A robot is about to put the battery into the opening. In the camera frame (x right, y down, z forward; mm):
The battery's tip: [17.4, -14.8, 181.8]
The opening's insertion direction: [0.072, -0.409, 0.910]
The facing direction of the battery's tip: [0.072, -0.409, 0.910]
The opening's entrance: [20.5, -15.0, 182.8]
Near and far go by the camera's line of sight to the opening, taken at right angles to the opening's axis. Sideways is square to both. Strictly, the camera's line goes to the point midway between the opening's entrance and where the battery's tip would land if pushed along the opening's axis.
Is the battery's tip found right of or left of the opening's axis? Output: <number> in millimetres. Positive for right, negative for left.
-3.0
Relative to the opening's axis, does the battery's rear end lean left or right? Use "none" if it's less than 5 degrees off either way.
none
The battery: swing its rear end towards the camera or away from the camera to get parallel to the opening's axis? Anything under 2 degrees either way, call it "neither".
neither
